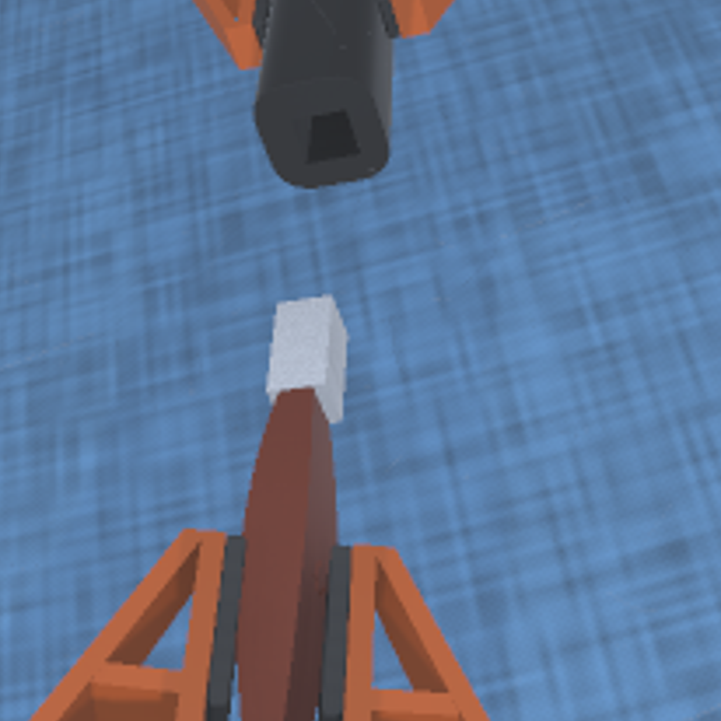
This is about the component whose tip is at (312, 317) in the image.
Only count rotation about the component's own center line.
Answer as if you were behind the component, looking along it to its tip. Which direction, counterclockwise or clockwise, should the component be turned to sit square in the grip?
Clockwise
